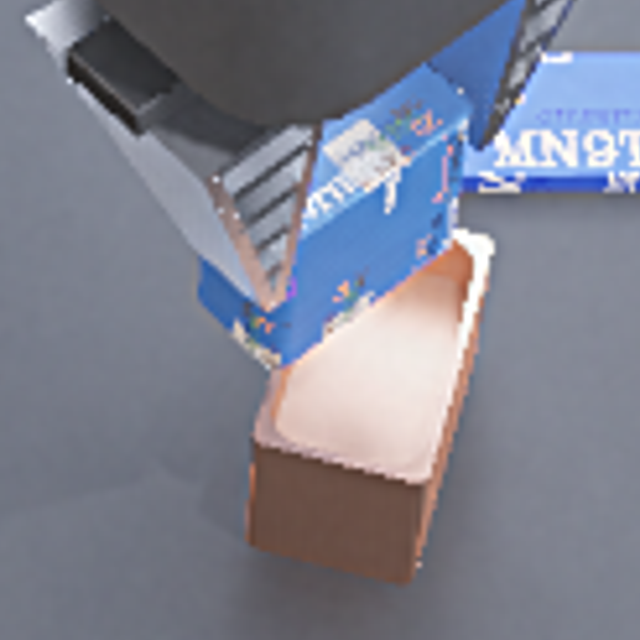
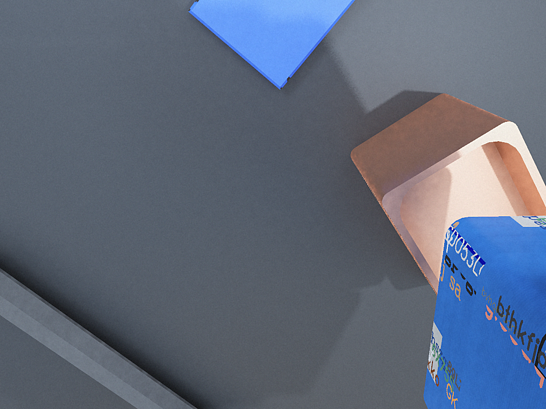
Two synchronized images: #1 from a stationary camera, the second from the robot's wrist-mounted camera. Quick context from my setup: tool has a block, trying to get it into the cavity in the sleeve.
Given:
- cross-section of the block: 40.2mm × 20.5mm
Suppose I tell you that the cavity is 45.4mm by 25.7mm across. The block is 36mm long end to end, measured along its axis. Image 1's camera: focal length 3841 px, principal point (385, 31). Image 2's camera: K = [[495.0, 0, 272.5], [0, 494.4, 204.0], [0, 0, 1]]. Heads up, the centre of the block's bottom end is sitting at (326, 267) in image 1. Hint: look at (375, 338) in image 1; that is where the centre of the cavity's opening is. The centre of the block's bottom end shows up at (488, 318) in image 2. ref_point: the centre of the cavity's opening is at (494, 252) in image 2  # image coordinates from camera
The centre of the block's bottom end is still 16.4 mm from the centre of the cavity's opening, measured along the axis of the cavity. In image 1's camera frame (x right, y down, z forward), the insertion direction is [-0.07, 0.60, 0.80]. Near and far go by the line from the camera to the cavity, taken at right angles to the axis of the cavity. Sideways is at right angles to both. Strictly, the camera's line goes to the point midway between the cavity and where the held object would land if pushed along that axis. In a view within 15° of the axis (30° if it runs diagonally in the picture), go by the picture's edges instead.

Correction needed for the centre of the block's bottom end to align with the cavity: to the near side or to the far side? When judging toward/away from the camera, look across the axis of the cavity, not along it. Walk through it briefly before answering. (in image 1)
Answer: Image 1: leading end at (326, 267), cavity at (375, 338)
Image 2: leading end at (488, 318), cavity at (494, 252)
Let g be the gap along the axis, d the offset away from image 1's camera, and s the offset to the right in image 1
s ≈ -9.1 mm
In image 1 it looks 10.2 mm out along the axis: 0.54 g + 0.84 d + 0.01 s = 10.2
In image 2 it looks 7.9 mm out along the axis: 0.6 g - 0.79 d + 0.06 s = 7.9
Solving: g = 16.4 mm, d = 1.7 mm
Answer: Near side
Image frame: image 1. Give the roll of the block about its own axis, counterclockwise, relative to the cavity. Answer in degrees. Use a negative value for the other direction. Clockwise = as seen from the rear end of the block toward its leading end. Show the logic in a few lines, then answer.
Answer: Across its leading end, its midline runs from (285, 229) to (367, 306)
Matched to the cavity, that would run from (267, 253) to (384, 281)
So it's rolled about 33° clockwise
Answer: -33
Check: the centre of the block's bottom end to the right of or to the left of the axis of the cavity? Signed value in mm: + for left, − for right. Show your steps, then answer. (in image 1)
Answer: Leading end at (326, 267), cavity at (375, 338)
Gap along the axis ≈ 16.4 mm
Pushed straight in, it lands at (320, 322)
Its miss has a component of 55.8 px left
Scale that way ≈ 6.15 px/mm
Offset = 55.8 / 6.15 = 9.1 mm
Answer: 9.1
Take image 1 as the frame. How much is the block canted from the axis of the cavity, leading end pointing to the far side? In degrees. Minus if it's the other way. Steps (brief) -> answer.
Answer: Leading end at (326, 267)
30 mm back along its center line: (337, 157)
If it were straight, that would be at (337, 159)
The difference has a component of 1.9 px to the far side
At about 5.35 px/mm, that's 1.9 / 5.35 = 0.4 mm
Its rear end leans asin(0.4 / 30) = 1° that way, so its leading end points to the near side
Answer: -1
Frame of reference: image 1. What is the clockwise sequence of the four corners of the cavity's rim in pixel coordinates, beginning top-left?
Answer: (332, 208), (483, 244), (419, 474), (263, 435)
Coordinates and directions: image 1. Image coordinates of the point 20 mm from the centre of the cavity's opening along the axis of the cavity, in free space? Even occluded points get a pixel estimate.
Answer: (383, 270)
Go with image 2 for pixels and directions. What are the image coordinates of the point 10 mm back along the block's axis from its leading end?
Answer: (515, 353)
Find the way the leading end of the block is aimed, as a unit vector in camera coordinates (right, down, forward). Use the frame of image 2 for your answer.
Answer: [-0.03, -0.36, 0.93]
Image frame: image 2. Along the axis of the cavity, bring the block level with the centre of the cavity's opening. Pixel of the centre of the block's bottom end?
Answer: (454, 273)
